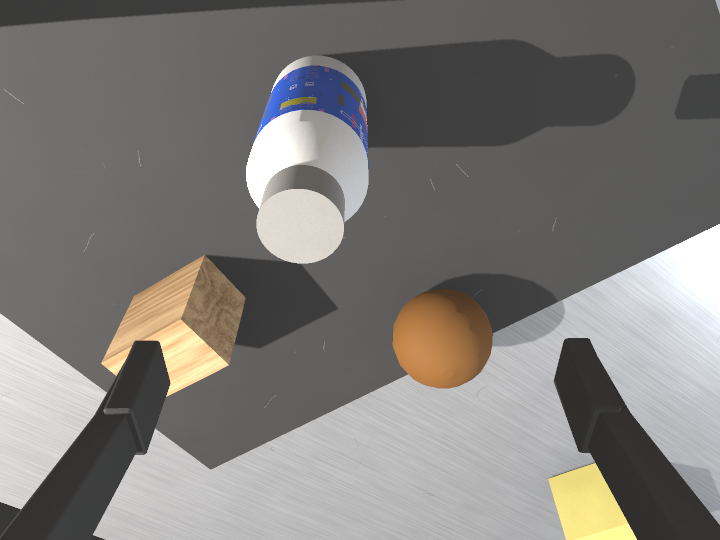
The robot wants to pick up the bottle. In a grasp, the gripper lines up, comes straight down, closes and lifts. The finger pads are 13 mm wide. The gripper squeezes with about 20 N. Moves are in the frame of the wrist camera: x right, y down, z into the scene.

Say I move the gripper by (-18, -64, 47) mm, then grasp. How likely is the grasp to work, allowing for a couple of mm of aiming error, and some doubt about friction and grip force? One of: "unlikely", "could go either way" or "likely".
unlikely

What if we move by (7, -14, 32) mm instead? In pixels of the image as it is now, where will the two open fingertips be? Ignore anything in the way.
(223, 301) and (548, 299)

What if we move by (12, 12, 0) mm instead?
(214, 409) and (606, 407)

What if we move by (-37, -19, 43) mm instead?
(92, 281) and (398, 280)

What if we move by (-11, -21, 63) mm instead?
(191, 275) and (468, 273)
